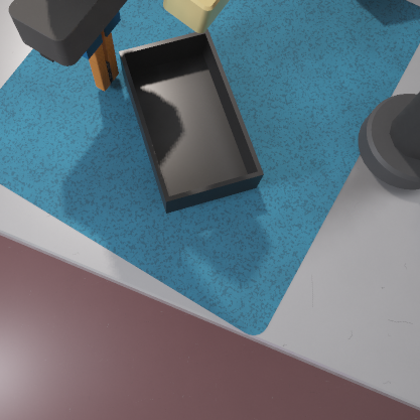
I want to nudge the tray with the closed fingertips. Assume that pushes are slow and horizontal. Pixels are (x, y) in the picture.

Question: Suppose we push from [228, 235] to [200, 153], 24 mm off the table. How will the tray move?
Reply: It slides along with almost no turn.

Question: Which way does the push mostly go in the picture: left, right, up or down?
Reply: up
